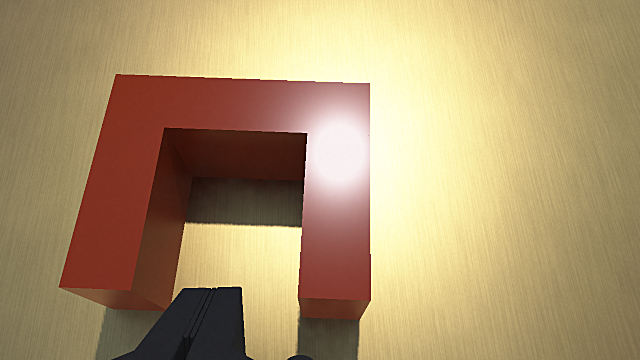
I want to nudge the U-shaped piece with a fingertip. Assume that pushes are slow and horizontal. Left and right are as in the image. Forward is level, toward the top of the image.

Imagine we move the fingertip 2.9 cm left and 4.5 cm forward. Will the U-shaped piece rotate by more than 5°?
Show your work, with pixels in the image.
The push goes from (215, 333) to (124, 160).
In the image, it goes mostly up.
The center of mass is at (241, 181). Projected to the push's height, it's at (236, 168).
The push's line passes left of the center of mass.
Pushing up, left of the center of mass, turns it clockwise.
Answer: Yes.

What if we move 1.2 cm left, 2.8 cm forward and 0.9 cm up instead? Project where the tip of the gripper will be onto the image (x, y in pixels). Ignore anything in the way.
(168, 208)

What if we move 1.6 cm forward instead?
(221, 266)

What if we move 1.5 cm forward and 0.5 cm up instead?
(217, 264)

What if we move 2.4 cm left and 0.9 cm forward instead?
(121, 292)
